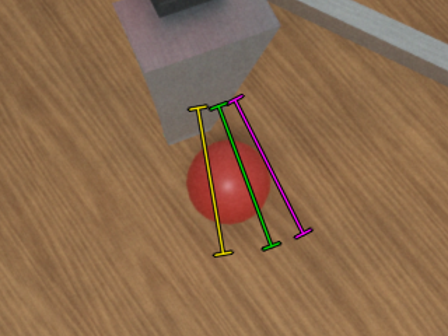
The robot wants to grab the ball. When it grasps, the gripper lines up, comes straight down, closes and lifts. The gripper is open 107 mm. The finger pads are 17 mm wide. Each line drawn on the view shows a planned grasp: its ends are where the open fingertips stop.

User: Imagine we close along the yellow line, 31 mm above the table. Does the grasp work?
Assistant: Yes.
